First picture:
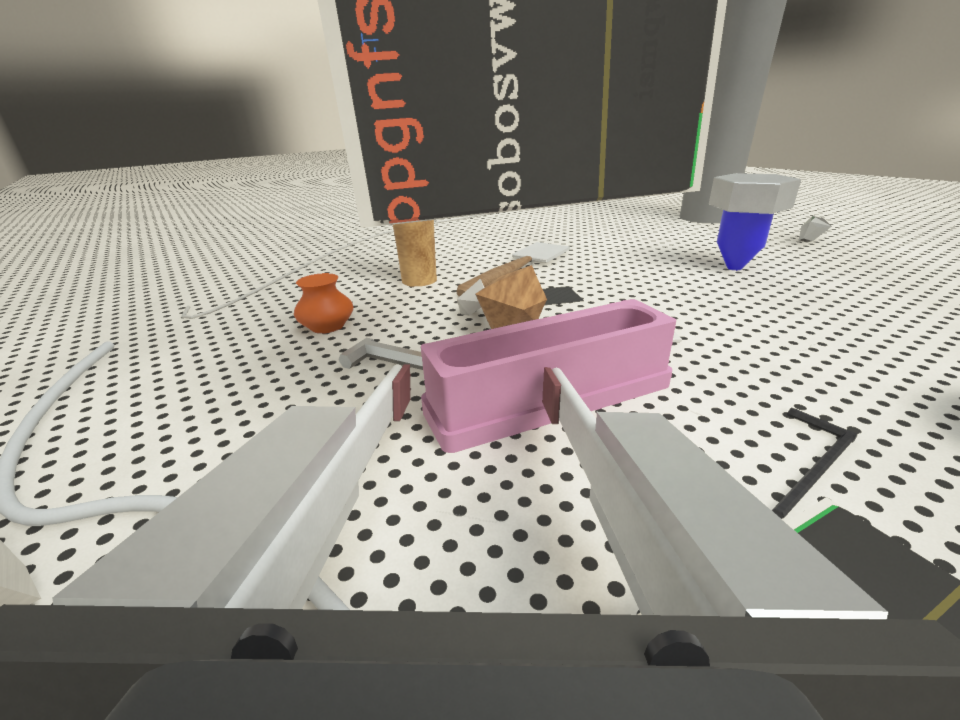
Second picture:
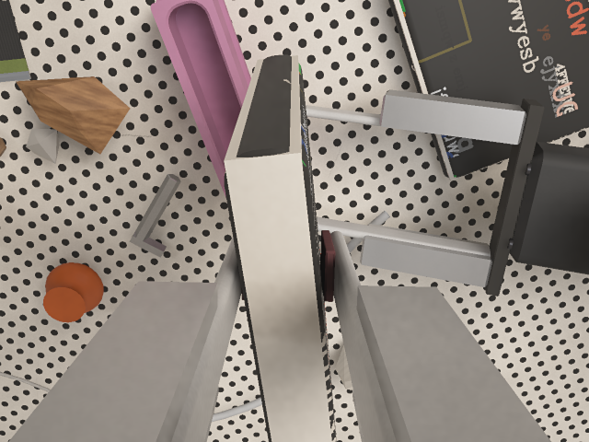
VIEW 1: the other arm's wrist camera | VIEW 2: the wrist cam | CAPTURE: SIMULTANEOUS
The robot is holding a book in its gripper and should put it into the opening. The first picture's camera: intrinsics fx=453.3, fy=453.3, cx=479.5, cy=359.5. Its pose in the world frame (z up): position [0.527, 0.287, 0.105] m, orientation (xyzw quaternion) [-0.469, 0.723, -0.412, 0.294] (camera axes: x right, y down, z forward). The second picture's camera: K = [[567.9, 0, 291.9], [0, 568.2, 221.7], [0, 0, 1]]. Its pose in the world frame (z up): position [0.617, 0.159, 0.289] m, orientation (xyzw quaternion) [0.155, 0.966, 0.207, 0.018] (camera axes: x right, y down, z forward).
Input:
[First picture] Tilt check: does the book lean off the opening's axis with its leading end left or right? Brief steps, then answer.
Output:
Leading end at [532, 204]
30 mm back along its center line: [530, 66]
If it were straight, that would be at [535, 65]
The difference has a component of 5.1 px left
At about 4.45 px/mm, that's 5.1 / 4.45 = 1.1 mm
Its rear end leans asin(1.1 / 30) = 2° that way, so its leading end points right
=> right

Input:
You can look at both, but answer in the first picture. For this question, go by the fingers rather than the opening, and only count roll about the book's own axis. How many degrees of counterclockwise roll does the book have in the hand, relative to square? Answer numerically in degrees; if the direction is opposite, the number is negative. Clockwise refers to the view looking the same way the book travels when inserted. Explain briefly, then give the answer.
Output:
Across its leading end, its midline runs from [364, 222] to [684, 187]
Square in the fingers, that would run from [366, 218] to [696, 189]
So it's rolled about 7° counterclockwise
=> 7

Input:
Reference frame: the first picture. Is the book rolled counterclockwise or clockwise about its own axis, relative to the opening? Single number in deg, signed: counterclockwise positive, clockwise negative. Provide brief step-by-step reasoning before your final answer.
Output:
Across its leading end, its midline runs from [364, 222] to [684, 187]
Matched to the opening, that would run from [367, 228] to [664, 184]
So it's rolled about 12° clockwise
=> -12

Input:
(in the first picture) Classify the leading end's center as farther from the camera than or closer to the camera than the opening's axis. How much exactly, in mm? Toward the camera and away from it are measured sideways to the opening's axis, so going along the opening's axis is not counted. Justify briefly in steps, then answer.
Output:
The first picture: leading end at [532, 204], opening at [552, 332]
The second picture: leading end at [290, 170], opening at [218, 103]
Let g be the gap along the axis, d the offset away from the first picture's camera, and s the offset to the right in the first picture
s ≈ -7.3 mm
In the first picture it looks 32.8 mm out along the axis: 0.9 g + 0.43 d + 0.01 s = 32.8
In the second picture it looks 34.7 mm across the axis (right is positive): -0.98 d - 0.22 s = 34.7
Solving: g = 52.7 mm, d = -33.8 mm
=> 33.8 mm closer

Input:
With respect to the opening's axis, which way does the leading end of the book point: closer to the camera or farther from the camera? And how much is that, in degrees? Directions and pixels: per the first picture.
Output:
1° closer

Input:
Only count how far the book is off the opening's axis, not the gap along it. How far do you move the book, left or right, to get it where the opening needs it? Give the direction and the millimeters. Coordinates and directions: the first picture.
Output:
7.3 mm right

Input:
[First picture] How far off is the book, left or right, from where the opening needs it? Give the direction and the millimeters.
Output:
7.3 mm left
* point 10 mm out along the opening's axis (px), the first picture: [553, 307]
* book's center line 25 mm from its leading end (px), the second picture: [290, 196]
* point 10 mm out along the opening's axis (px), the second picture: [216, 108]
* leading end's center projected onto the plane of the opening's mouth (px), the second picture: [287, 134]
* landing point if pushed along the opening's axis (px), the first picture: [529, 378]

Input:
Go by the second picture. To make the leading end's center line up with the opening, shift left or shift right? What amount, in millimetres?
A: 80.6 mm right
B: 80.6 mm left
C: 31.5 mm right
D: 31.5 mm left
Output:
D

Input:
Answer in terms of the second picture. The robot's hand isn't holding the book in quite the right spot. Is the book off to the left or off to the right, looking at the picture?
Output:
It's off to the right.
